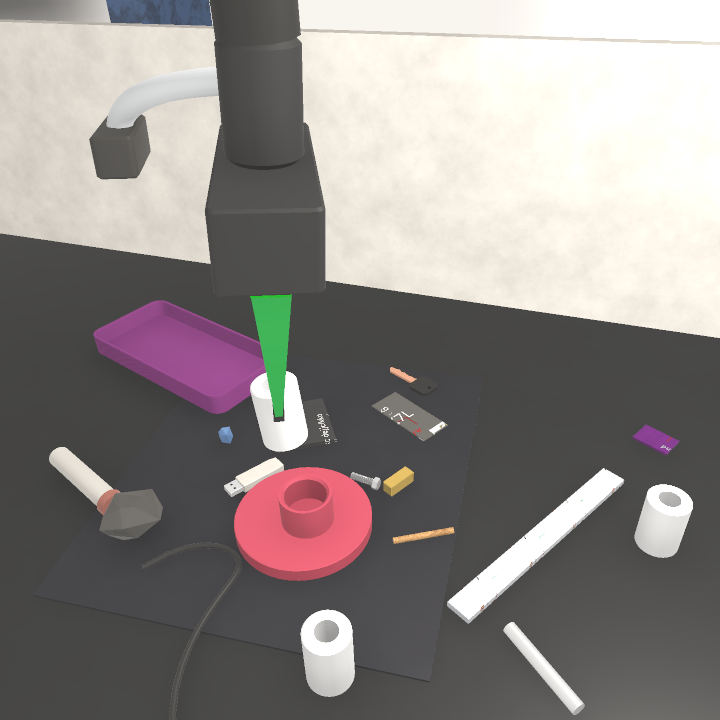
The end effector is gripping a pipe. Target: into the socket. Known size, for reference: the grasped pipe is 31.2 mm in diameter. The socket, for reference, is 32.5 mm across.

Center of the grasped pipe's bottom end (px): [285, 436]
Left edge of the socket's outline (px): [283, 495]
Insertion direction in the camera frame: [0.03, 0.82, 0.57]
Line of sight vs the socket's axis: 44.9 degrees
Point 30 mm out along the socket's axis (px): [302, 463]
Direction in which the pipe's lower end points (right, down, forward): [0.12, 0.82, 0.55]
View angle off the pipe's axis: 52.0 degrees
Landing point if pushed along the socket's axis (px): [293, 502]
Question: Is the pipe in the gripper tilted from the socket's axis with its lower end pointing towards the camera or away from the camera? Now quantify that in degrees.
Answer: 2.1 degrees towards
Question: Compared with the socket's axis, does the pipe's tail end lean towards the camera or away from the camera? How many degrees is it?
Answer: 2.1 degrees away
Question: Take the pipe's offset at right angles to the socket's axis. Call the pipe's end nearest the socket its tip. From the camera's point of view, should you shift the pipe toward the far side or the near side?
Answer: The far side
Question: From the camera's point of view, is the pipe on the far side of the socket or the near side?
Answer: The near side
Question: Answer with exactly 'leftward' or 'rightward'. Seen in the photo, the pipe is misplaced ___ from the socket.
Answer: leftward
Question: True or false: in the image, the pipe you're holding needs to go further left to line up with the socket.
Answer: False
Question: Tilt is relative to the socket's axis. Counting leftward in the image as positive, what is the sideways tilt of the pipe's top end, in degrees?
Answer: 5.0°
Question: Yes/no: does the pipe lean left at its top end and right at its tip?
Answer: yes
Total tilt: 5.4 degrees
